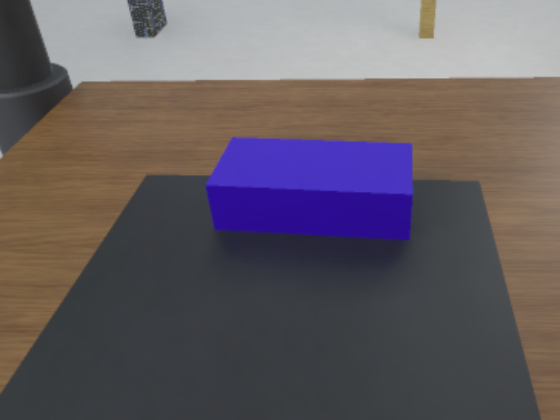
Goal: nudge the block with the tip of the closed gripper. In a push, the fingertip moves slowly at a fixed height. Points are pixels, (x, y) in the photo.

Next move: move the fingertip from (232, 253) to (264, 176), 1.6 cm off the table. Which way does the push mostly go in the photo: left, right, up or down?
up

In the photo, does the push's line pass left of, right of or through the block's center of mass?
Left of it

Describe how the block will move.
It slides, and turns clockwise by about 35° (seen from above).
